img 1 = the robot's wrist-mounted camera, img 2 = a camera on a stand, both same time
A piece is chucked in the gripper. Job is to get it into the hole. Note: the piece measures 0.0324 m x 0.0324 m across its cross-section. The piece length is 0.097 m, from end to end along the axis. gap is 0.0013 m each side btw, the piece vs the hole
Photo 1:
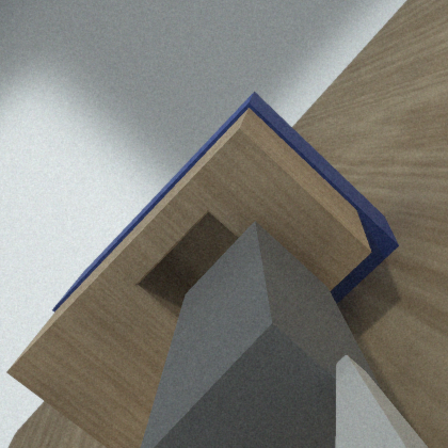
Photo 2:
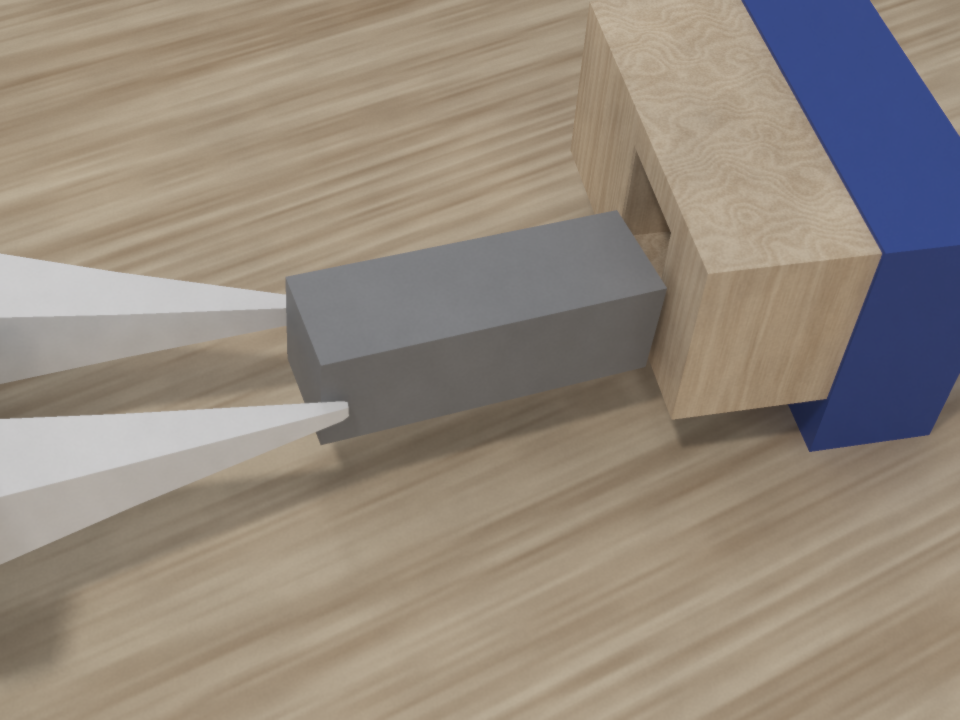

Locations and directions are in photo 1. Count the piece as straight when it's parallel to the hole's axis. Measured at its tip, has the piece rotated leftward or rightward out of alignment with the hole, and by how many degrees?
Leftward, 3°
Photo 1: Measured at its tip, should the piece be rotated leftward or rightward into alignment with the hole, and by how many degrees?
Rightward, 3°
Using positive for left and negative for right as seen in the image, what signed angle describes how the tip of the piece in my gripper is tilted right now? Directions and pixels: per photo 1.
3°
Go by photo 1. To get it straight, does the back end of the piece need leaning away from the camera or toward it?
Away from the camera
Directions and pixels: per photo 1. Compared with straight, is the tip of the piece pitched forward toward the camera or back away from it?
The tip is pitched back away from the camera.
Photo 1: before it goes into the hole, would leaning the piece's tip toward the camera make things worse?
no
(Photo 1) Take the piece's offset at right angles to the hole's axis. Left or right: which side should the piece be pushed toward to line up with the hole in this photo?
left
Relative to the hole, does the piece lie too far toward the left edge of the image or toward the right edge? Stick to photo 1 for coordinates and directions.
It lies too far toward the right edge.
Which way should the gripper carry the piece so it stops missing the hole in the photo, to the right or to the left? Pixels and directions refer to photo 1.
It should carry it to the left.
